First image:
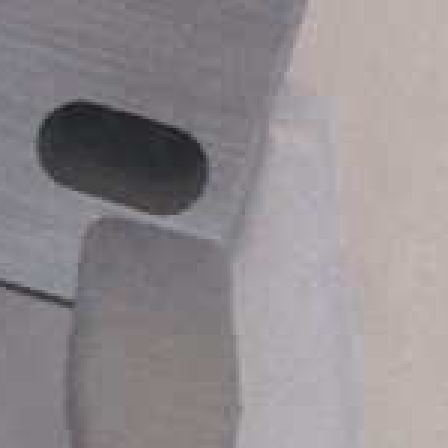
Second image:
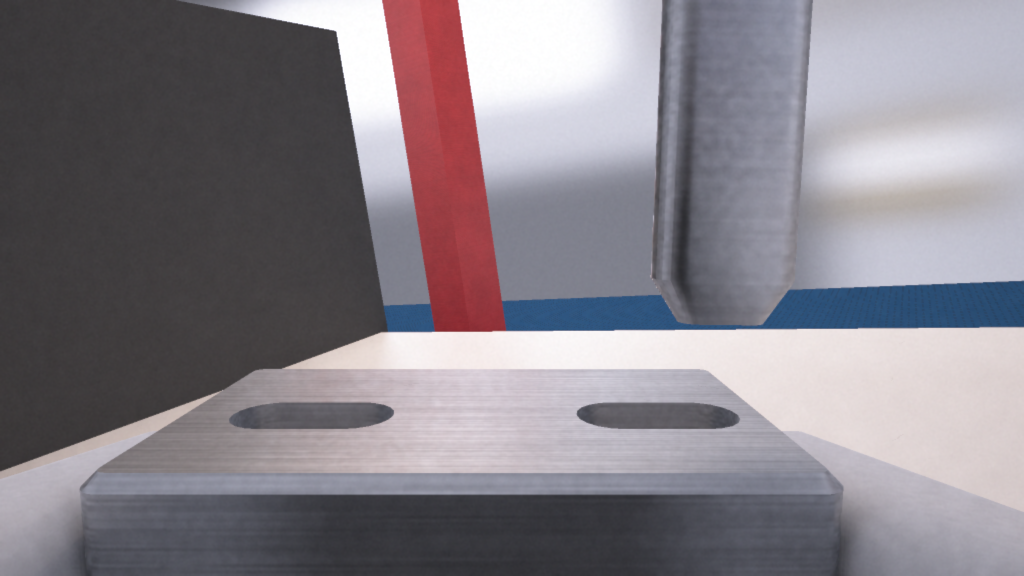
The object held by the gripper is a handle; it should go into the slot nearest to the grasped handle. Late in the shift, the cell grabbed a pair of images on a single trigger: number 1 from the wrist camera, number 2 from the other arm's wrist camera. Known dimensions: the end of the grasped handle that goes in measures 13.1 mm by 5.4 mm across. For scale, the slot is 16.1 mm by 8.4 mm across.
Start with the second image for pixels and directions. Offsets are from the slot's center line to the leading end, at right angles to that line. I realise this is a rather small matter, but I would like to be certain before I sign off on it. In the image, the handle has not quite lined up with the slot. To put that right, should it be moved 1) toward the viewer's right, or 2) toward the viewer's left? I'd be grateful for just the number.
2

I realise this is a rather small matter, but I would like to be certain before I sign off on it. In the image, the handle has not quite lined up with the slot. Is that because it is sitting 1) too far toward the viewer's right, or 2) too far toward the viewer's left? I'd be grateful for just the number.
1

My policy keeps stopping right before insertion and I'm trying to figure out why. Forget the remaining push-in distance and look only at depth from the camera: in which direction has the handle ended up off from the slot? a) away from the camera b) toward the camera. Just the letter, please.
b

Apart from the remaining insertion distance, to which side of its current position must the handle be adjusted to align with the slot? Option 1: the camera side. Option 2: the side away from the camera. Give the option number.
2

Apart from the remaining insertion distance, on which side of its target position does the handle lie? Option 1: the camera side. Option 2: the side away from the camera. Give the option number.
1
